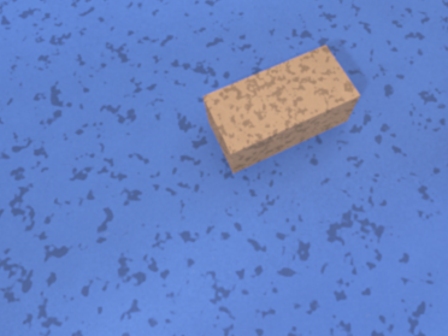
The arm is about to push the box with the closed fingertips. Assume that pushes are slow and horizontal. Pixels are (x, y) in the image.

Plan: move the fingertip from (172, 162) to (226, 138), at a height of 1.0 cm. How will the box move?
It slides along with almost no turn.

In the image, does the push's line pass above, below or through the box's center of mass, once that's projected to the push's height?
Through it

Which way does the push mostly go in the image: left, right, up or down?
right
